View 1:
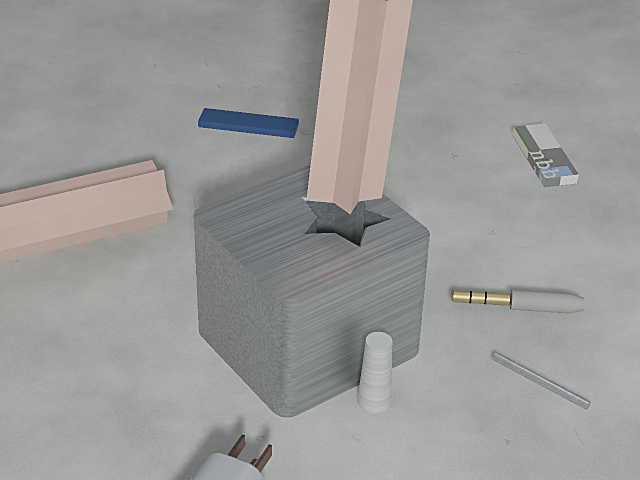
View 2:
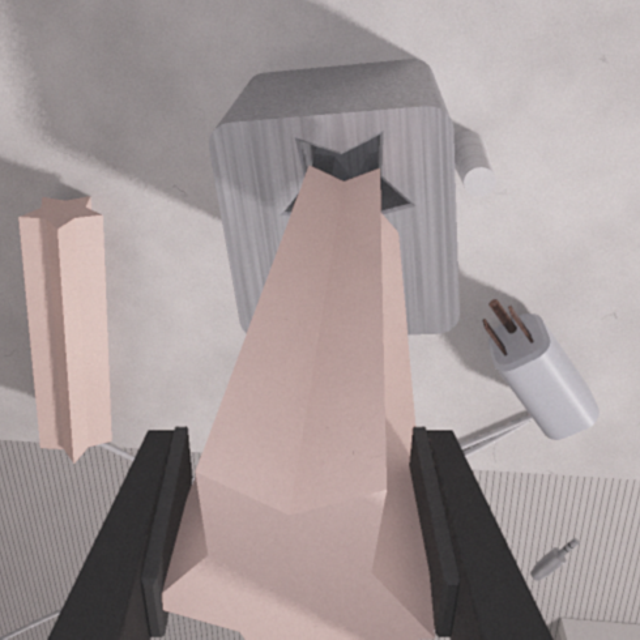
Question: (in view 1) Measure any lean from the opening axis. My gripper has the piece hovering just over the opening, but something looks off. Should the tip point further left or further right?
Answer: Further right.
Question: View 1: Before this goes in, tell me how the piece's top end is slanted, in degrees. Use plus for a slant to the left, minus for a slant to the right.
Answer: -5°
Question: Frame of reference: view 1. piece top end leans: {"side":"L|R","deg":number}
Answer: {"side":"R","deg":5}
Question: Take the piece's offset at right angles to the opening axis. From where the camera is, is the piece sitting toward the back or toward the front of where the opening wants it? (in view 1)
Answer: front
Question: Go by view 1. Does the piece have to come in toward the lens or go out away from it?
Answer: out
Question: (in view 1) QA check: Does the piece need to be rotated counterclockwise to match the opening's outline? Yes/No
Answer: Yes
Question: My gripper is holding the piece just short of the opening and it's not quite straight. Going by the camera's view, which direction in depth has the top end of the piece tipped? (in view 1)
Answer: Away from the camera
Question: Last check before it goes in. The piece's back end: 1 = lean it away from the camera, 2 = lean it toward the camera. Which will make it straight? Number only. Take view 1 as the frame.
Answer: 2
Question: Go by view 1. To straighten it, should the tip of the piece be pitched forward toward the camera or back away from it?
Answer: The tip should be pitched back away from the camera.
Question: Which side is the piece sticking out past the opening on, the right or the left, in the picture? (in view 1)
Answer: left
